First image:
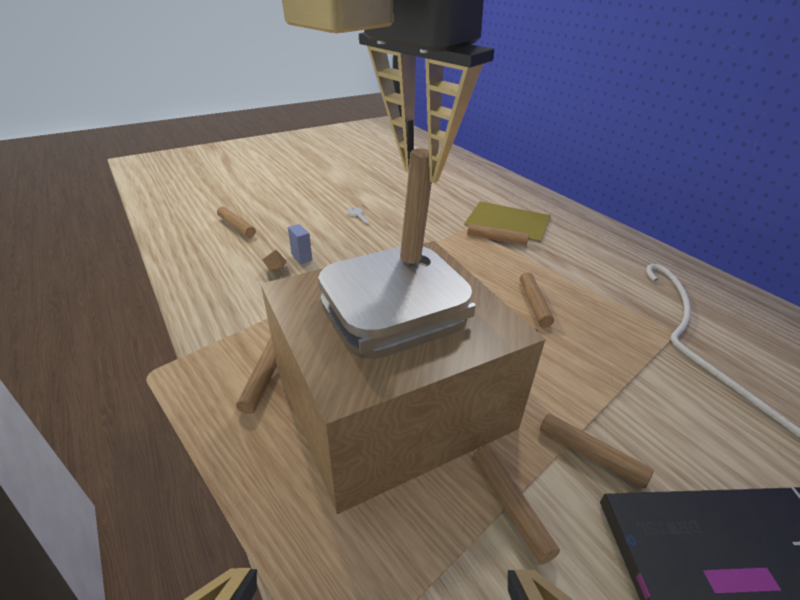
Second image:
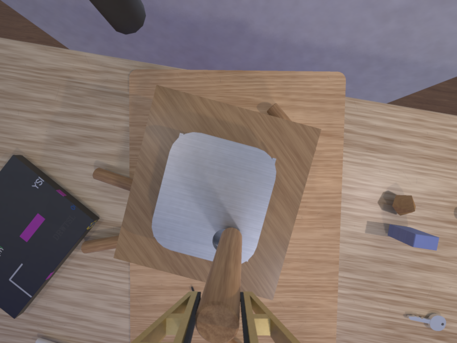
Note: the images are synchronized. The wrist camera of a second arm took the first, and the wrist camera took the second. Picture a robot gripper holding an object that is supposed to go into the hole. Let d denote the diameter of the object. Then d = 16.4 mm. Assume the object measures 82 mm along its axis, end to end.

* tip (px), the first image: (410, 258)
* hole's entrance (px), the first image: (418, 261)
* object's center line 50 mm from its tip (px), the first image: (417, 198)
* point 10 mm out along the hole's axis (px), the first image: (419, 249)
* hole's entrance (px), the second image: (224, 241)
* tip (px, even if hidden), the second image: (231, 237)
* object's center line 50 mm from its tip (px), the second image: (225, 274)
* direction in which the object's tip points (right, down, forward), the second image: [0.08, -0.05, 1.00]
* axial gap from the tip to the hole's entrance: 1.6 mm
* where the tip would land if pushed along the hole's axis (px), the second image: (231, 236)
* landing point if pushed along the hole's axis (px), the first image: (410, 259)
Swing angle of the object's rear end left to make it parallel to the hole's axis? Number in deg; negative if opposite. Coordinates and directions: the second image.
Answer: -4
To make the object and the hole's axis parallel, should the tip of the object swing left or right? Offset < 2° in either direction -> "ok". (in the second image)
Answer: left
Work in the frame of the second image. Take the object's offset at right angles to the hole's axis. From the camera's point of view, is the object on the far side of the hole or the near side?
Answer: The near side
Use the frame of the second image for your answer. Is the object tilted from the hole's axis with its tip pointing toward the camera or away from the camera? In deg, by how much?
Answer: toward, 1°
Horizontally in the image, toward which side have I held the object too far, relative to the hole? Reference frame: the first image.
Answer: The left.
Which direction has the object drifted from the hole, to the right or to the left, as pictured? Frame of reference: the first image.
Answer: It has drifted to the left.
